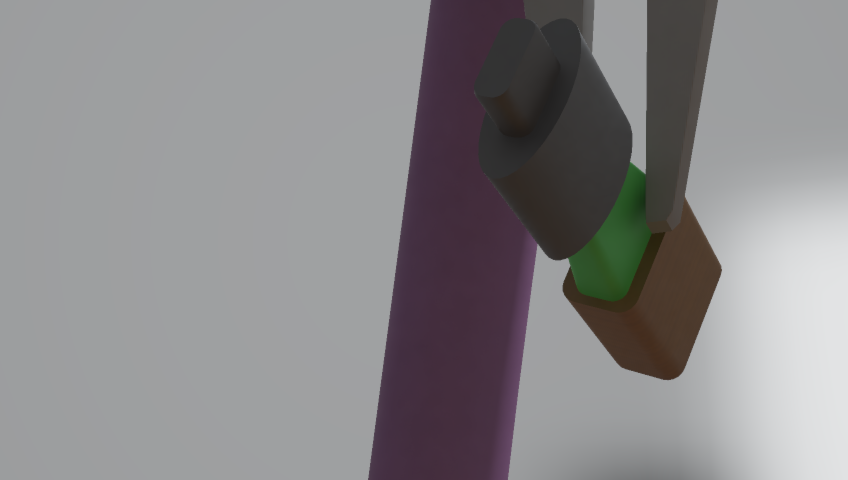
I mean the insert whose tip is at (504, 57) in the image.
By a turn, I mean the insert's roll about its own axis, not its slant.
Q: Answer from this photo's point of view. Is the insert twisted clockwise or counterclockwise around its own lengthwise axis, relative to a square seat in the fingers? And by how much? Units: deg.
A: Clockwise, 21 deg
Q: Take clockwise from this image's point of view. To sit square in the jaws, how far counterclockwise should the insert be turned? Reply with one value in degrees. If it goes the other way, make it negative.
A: 21
